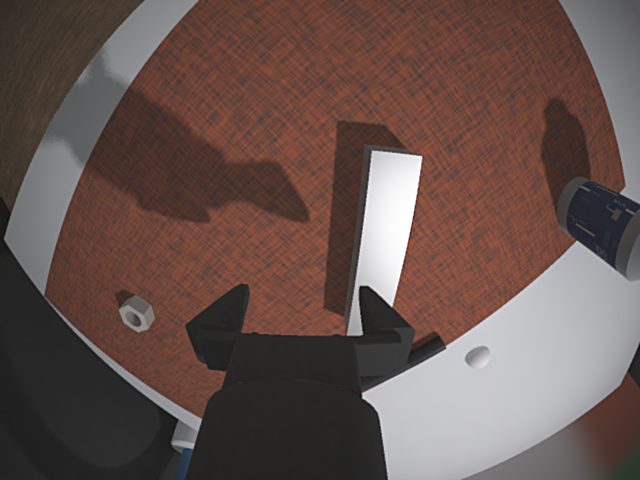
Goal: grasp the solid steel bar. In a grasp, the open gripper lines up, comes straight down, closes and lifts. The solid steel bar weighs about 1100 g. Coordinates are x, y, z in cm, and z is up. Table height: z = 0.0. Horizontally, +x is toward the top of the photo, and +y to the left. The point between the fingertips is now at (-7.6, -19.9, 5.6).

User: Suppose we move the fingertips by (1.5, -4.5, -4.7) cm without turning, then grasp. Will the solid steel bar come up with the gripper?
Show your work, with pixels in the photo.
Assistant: Open fingertips: (323, 234) and (412, 235)
Their height above the table: 0.8 cm
Way in: clear.
The fingers overlap it by 2.1 cm from their tips.
Width at the pads: 3.0 cm
Once gripped, the pads press on it head-on.
Weight: about 1100 g
Center of mass: (376, 253), 1.2 cm horizontally from the middle of where it's gripped
The pads can hold that.
Answer: Yes.
